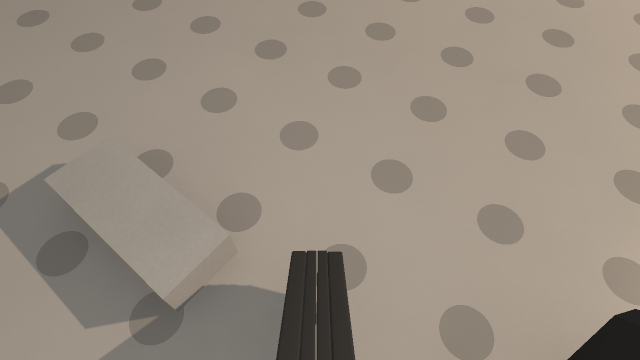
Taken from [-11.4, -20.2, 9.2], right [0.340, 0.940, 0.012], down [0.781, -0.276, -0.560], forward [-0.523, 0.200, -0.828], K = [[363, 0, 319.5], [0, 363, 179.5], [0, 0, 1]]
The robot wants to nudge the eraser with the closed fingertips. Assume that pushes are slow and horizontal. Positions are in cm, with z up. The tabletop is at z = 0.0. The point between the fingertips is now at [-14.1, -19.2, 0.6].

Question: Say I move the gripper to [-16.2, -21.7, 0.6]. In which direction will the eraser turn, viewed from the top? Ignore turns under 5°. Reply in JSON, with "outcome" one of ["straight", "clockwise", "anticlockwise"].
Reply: {"outcome": "straight"}
